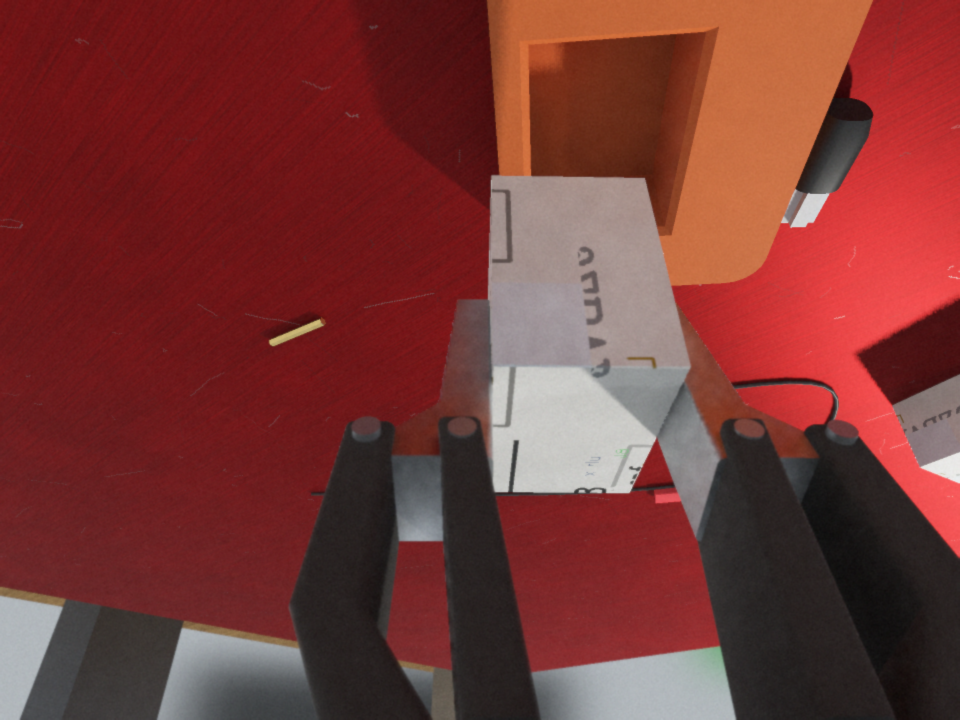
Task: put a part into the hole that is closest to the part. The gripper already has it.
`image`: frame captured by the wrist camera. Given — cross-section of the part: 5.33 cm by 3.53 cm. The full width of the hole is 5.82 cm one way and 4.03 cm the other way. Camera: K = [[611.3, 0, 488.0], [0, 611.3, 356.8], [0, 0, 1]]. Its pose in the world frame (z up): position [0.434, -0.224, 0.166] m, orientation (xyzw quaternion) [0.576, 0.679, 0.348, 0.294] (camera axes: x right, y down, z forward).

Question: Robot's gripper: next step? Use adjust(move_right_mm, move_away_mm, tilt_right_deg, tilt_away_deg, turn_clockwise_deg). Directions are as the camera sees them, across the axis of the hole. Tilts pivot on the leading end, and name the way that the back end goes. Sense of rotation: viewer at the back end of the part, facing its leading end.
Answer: adjust(17.0, -13.2, 0, 1, -5)
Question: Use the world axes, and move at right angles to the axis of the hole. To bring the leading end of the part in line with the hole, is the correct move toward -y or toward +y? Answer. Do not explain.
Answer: +y
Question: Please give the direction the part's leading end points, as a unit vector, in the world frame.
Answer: [0.01, 0.00, -1.00]
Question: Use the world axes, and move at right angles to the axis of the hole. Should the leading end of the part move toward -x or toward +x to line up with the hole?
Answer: -x
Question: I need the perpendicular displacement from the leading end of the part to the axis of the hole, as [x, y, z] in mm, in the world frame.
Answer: [-18.7, 10.7, 0.0]
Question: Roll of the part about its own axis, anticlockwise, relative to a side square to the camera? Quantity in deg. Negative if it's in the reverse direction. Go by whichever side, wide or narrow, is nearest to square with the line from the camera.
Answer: -10
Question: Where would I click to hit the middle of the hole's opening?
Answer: (606, 152)
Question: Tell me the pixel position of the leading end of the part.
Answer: (555, 260)
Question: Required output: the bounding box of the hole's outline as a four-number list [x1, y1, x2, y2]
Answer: [528, 36, 708, 238]
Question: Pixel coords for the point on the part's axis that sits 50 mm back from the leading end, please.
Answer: (570, 423)
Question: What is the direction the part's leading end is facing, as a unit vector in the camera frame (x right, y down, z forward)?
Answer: [0.00, -0.80, 0.60]
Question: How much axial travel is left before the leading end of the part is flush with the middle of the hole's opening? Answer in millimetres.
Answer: 23.0 mm
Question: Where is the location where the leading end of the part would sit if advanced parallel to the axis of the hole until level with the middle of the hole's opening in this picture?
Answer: (550, 202)
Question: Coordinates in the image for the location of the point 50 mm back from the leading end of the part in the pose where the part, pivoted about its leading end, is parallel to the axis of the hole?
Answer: (570, 425)
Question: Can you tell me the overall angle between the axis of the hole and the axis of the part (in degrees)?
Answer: 1 degree
